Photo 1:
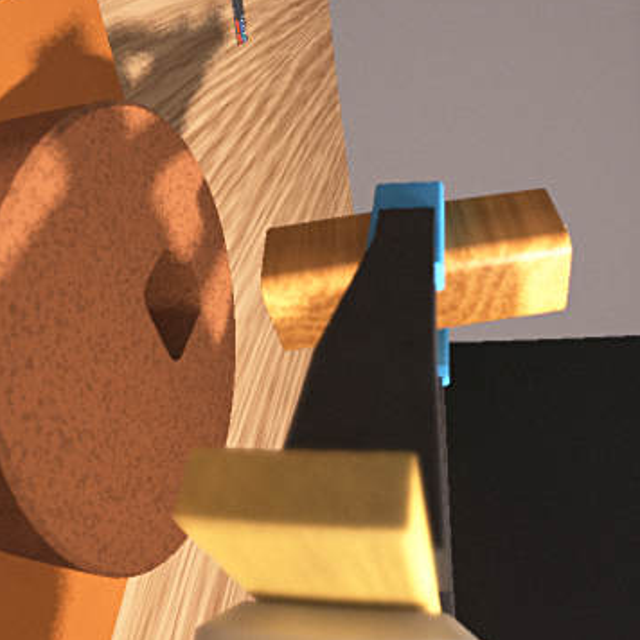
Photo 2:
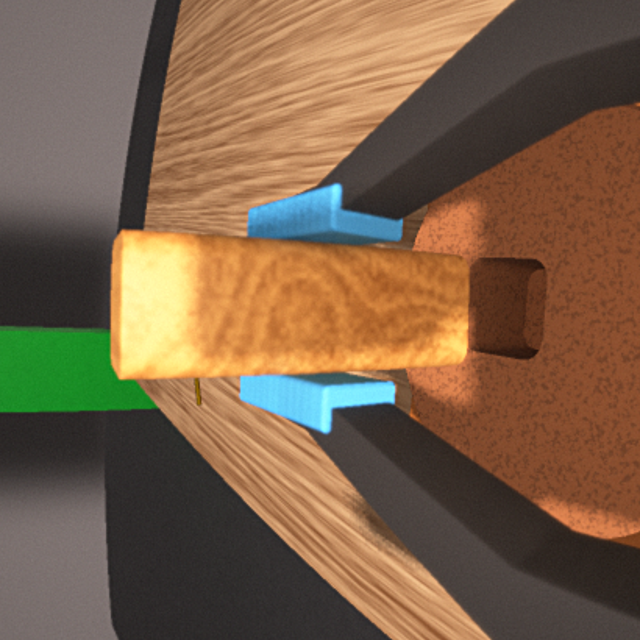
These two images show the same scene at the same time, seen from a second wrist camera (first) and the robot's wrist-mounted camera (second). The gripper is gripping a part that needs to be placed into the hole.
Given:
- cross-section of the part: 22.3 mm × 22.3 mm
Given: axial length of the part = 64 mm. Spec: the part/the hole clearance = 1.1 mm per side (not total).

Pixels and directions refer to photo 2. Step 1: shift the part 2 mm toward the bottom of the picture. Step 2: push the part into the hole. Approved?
Not yet. That move goes the wrong way. Tilt the part's back end 8° toward the viewer, pivoting on its tip. Roll it 3° clockwise, as seen from its back end. Move the part 2 mm toward the top of the picture. Then push it straight in.
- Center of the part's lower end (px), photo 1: (276, 289)
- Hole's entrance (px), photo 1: (175, 297)
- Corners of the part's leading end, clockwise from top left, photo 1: (267, 221), (290, 290), (286, 358), (258, 287)
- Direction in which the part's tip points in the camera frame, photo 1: [-0.99, 0.15, -0.04]
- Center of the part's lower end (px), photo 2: (432, 309)
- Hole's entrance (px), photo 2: (503, 306)
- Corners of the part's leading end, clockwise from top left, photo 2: (402, 259), (469, 253), (466, 367), (400, 356)
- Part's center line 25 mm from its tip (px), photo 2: (329, 307)
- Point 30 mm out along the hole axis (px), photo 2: (423, 300)
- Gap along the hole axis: 26 mm
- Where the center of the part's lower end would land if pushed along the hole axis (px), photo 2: (501, 313)
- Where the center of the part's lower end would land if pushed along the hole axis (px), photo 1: (173, 292)
